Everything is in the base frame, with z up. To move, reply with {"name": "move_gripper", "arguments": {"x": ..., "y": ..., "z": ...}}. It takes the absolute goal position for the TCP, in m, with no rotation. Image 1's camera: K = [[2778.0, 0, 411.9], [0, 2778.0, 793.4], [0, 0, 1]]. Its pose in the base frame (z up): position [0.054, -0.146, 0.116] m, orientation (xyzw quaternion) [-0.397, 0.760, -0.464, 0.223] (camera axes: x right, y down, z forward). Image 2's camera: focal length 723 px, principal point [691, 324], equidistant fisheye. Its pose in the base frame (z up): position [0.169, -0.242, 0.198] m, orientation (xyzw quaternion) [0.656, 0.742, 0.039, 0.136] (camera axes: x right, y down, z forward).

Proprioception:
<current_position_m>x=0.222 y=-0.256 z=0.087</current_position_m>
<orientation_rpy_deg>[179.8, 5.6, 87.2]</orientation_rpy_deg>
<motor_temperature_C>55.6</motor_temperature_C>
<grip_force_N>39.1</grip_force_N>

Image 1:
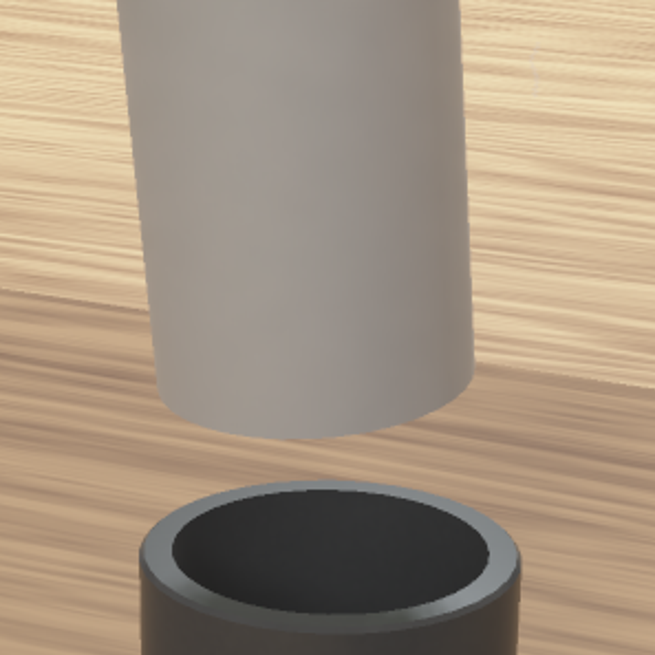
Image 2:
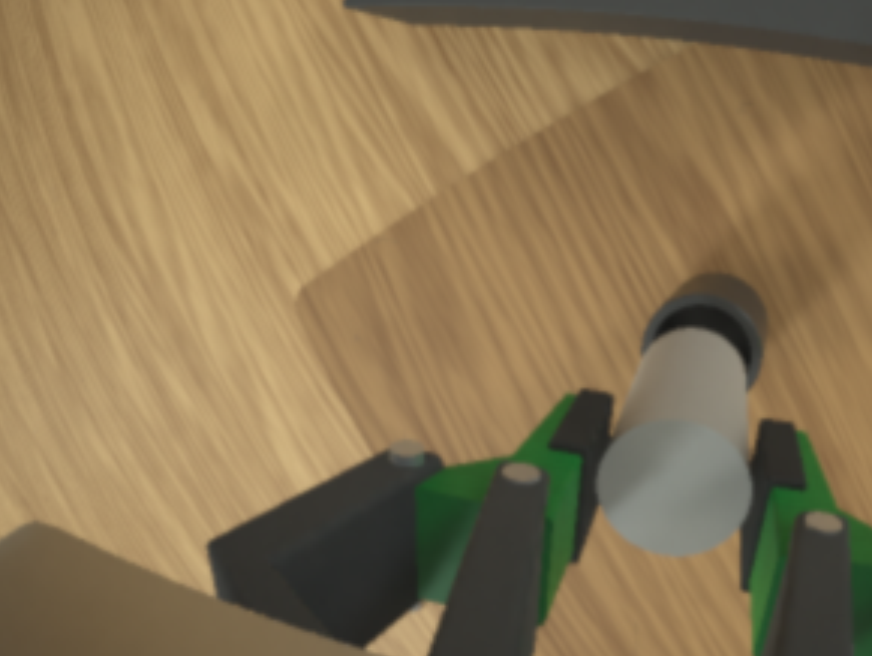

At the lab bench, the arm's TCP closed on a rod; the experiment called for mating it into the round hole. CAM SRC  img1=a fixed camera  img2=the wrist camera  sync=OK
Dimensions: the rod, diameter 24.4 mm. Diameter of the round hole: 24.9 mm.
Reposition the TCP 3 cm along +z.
{"name": "move_gripper", "arguments": {"x": 0.222, "y": -0.256, "z": 0.117}}

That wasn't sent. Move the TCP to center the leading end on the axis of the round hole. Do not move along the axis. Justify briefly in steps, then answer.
Now at x=0.222 y=-0.256 z=0.087
Move by x=-0.002 y=0.000 z=0.000
x: 0.222 - 0.002 = 0.220
y: -0.256 + 0.000 = -0.256
z: 0.087 + 0.000 = 0.087
So: {"name": "move_gripper", "arguments": {"x": 0.220, "y": -0.256, "z": 0.087}}
